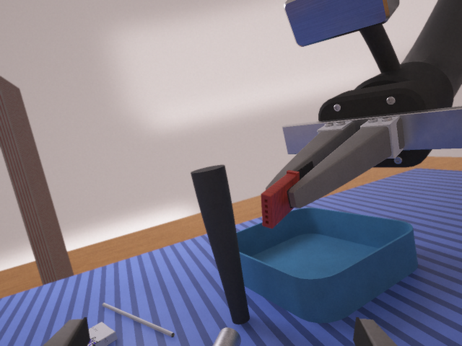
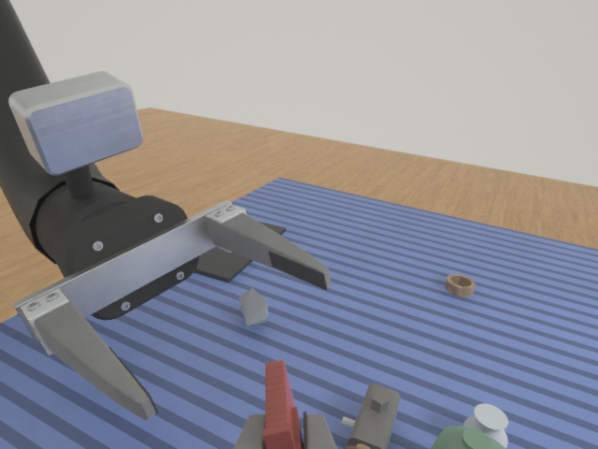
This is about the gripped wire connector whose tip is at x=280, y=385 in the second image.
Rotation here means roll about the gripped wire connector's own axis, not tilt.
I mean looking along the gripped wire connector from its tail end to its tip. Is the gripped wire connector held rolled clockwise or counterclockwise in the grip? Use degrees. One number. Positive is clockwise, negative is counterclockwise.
-11
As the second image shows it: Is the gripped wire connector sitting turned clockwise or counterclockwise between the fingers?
counterclockwise
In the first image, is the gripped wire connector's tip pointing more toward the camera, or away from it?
toward
